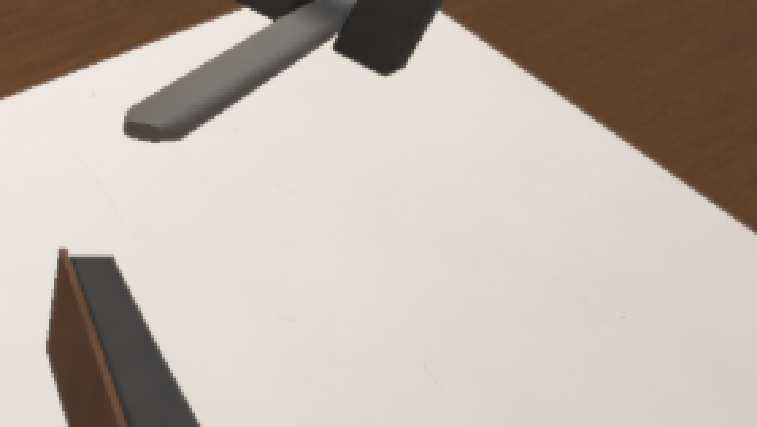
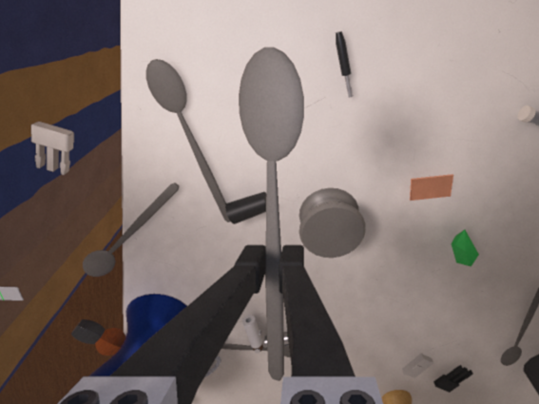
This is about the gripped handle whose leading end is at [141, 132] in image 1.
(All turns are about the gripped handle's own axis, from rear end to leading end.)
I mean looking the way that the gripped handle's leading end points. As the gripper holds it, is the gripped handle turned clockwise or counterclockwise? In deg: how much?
clockwise, 21 degrees

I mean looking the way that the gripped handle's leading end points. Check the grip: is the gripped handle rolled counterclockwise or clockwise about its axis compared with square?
clockwise

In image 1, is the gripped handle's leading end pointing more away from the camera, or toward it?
toward

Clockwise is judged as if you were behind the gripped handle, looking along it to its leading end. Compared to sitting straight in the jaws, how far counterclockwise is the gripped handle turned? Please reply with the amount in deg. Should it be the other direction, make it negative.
-21
